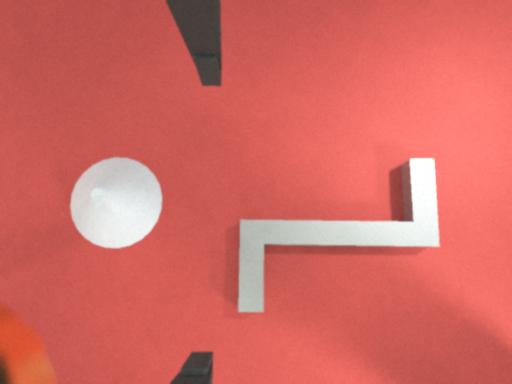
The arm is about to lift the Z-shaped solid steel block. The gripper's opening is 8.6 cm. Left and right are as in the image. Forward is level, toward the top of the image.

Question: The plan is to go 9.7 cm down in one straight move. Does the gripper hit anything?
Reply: No.
